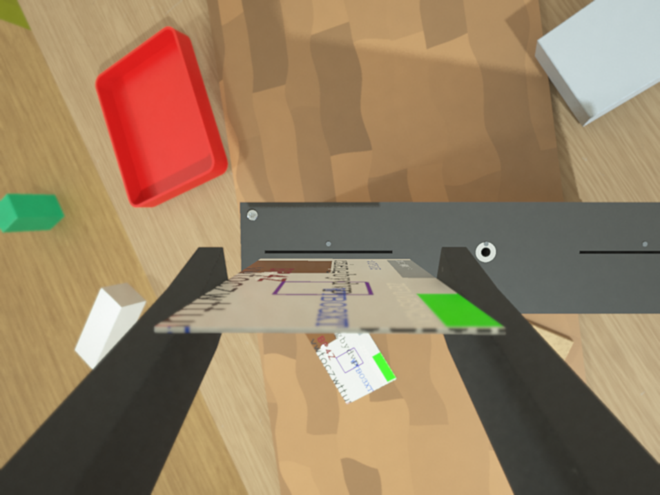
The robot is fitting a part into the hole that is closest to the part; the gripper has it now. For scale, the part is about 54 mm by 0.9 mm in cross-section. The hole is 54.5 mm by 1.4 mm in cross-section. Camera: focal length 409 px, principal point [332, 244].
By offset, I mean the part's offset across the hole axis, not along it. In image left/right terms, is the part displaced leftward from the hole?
No
